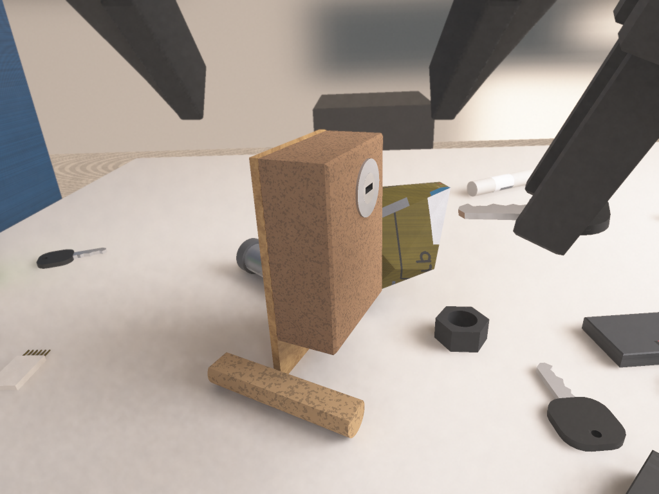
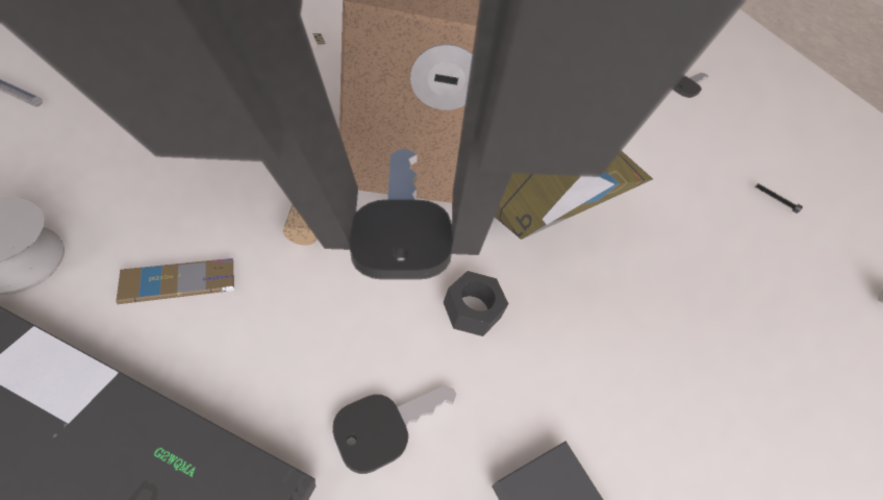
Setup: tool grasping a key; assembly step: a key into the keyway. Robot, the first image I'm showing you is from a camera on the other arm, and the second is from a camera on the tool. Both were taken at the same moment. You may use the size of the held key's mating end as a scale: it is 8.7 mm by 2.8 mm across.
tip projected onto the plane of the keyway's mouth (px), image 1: (357, 199)
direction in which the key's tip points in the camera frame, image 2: [-0.03, -0.73, 0.69]
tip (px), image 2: (404, 152)
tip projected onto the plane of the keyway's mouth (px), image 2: (410, 76)
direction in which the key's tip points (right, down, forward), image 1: [-0.90, -0.05, 0.43]

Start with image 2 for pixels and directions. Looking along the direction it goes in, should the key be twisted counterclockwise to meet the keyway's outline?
No.

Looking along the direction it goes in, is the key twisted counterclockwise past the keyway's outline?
Yes.
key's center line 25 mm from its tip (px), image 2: (402, 203)
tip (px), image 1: (458, 210)
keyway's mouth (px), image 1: (369, 188)

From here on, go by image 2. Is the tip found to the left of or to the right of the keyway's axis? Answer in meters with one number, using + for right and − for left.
-0.0137

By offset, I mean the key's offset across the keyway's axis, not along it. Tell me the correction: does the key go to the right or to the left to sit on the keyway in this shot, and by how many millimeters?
To the right, 13.7 millimeters
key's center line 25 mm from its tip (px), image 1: (525, 211)

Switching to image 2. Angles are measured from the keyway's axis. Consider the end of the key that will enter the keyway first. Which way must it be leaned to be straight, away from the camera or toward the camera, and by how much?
Toward the camera, 5°

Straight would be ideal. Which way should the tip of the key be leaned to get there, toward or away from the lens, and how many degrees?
Toward the lens, 5°
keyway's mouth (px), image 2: (446, 79)
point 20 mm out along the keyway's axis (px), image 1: (410, 192)
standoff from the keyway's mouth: 0.0445 m

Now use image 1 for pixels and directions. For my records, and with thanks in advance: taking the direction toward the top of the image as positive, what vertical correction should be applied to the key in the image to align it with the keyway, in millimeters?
+5.6 mm

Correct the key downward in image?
No
